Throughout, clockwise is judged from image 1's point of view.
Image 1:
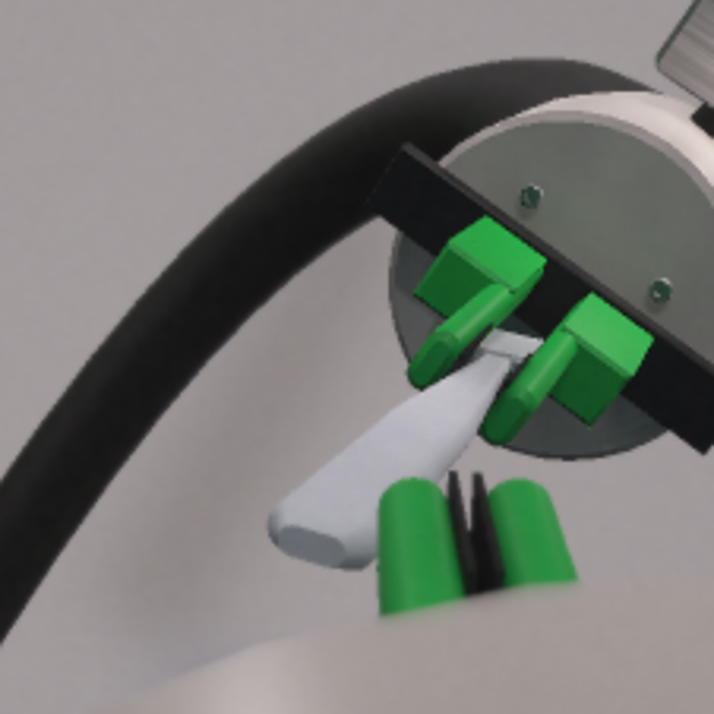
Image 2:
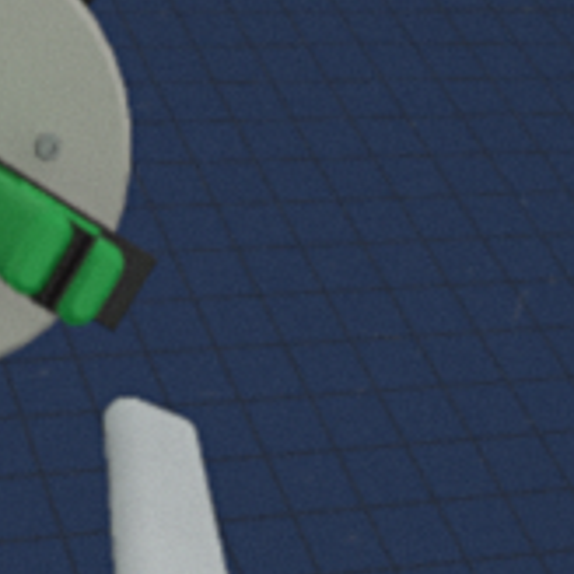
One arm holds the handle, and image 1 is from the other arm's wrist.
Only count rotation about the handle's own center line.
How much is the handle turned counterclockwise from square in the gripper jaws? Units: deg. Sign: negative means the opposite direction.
23.2
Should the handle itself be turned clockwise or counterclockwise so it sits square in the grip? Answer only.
Clockwise
